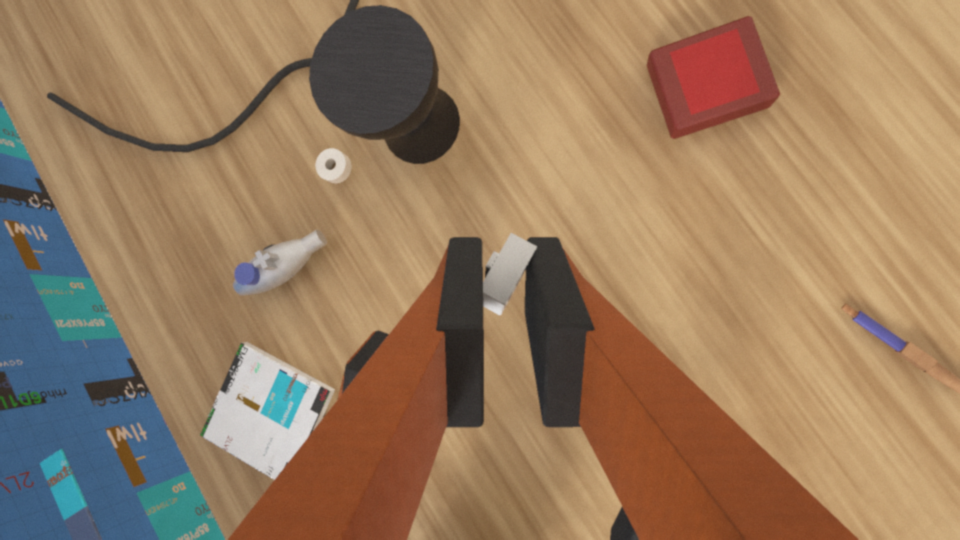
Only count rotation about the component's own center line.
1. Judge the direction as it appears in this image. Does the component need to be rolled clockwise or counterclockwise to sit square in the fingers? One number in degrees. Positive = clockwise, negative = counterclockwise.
-29
